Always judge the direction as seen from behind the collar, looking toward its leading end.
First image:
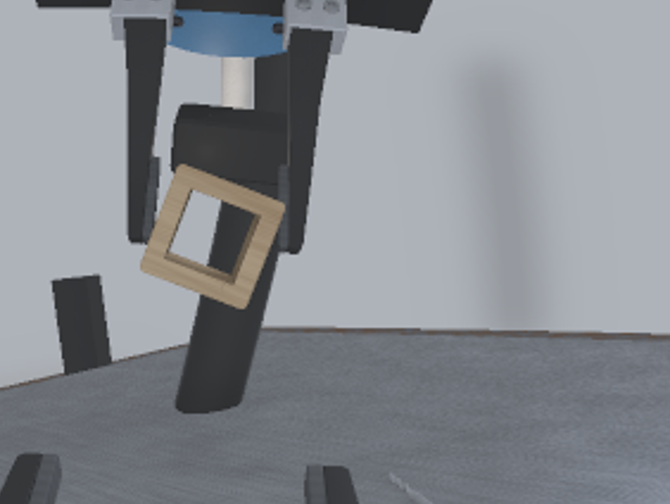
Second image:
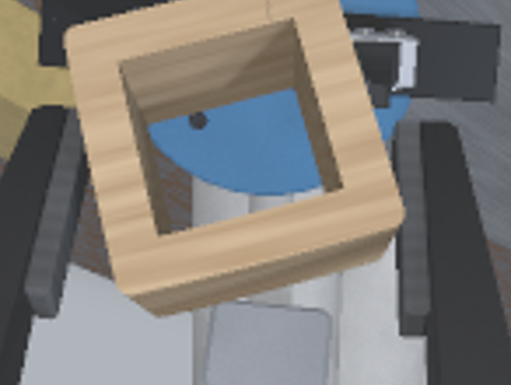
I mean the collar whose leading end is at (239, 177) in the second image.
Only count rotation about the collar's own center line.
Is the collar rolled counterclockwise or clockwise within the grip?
Counterclockwise

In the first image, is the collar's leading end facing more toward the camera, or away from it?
Toward

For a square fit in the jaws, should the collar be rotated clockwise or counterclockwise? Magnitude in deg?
18 degrees clockwise
